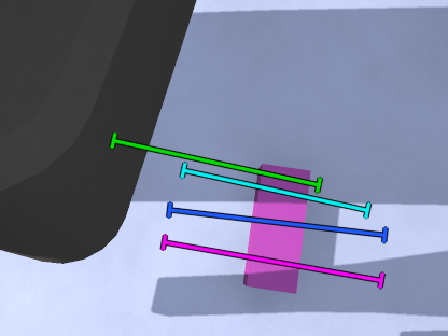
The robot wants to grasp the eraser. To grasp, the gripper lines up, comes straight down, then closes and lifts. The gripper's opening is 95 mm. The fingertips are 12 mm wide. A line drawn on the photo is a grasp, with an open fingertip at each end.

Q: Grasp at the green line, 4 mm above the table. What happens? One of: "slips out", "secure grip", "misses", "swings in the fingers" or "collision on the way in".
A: slips out
